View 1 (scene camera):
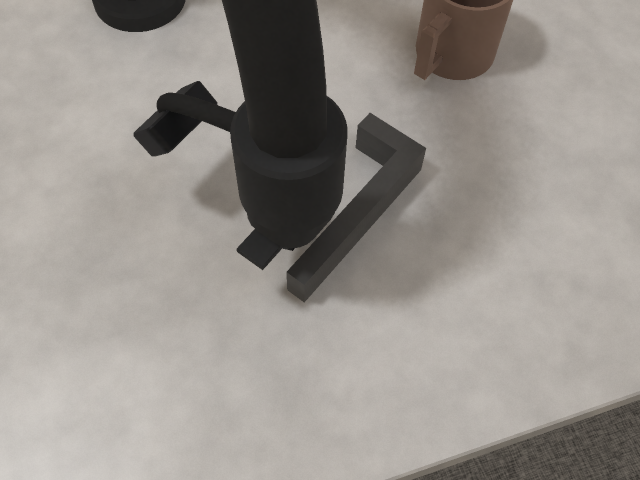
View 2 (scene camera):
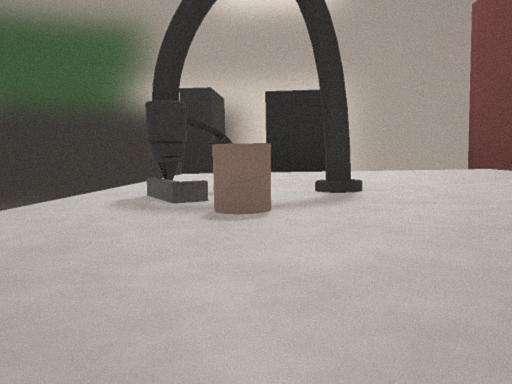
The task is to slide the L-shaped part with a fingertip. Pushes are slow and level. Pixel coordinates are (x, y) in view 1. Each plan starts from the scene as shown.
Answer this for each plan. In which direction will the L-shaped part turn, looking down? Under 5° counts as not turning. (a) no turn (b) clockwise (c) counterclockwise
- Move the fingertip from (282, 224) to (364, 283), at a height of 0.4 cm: c
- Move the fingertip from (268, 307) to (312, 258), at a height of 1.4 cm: a
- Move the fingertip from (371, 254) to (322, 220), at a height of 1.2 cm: b
